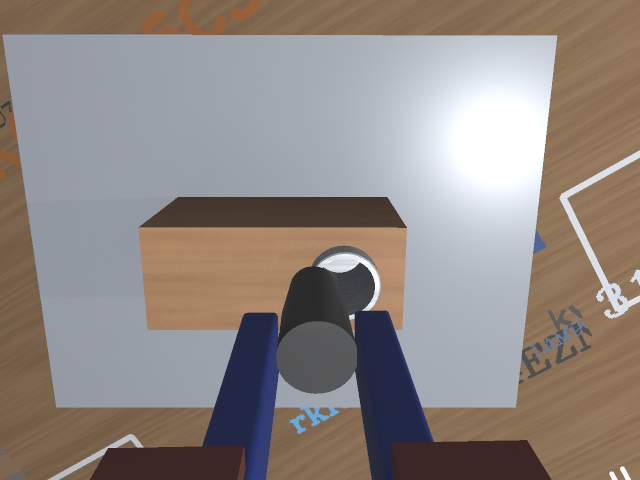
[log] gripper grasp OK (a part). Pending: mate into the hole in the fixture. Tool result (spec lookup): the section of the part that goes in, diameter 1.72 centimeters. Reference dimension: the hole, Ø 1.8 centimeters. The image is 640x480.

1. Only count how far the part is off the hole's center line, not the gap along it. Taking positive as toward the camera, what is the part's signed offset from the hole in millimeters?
+1 mm

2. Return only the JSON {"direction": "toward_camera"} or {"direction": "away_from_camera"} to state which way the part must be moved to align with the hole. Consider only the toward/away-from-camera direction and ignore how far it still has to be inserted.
{"direction": "away_from_camera"}

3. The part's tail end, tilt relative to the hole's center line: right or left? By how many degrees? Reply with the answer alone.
right, 2°

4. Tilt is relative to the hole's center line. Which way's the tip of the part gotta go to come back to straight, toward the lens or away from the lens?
Away
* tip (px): [313, 287]
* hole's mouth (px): [344, 287]
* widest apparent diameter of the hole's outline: 61 px
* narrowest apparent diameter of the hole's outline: 57 px
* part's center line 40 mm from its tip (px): [317, 358]
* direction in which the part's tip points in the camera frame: [-0.03, -0.31, 0.95]
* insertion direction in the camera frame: [0.00, -0.27, 0.96]
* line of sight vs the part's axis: 23°
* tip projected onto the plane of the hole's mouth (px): [313, 285]
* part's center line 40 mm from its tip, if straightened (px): [311, 351]
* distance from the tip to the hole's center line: 9 mm
